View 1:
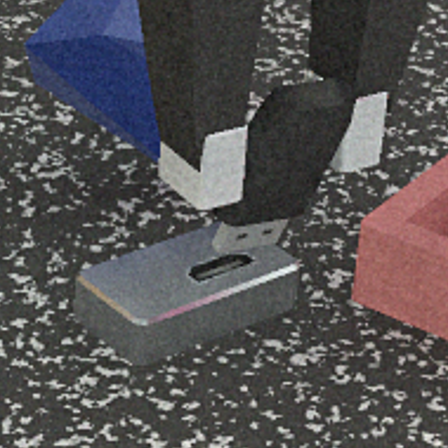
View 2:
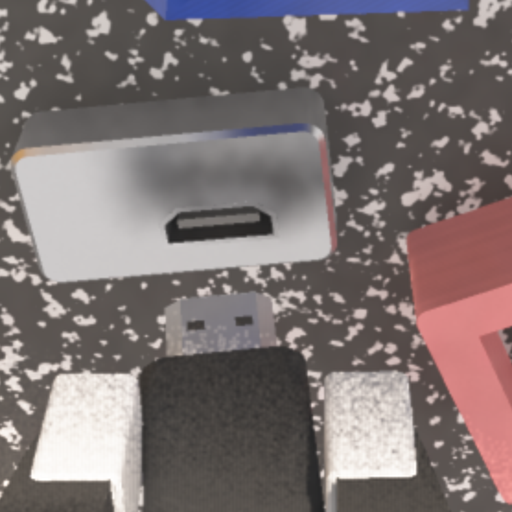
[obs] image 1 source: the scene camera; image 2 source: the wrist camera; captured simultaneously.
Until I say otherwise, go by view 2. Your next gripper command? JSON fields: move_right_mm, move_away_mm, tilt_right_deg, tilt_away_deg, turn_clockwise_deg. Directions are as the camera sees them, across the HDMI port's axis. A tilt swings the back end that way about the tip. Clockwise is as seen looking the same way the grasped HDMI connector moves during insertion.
{"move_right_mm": -1.1, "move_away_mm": -6.0, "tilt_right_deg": -8, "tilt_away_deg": -18, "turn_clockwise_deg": -6}
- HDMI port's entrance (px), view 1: [219, 266]
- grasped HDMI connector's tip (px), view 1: [241, 240]
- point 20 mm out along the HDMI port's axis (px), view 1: [226, 178]
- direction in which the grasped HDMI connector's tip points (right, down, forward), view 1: [-0.34, 0.64, 0.69]
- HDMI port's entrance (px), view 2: [218, 224]
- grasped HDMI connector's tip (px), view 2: [218, 303]
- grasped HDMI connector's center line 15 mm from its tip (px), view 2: [226, 409]
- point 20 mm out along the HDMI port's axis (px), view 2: [208, 323]
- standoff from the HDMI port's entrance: 9 mm
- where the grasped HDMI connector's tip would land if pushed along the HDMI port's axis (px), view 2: [222, 259]
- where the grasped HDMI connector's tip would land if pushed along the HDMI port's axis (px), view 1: [237, 280]
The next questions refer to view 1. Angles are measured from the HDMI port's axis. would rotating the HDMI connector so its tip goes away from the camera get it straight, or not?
no
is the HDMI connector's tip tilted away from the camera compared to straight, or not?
yes
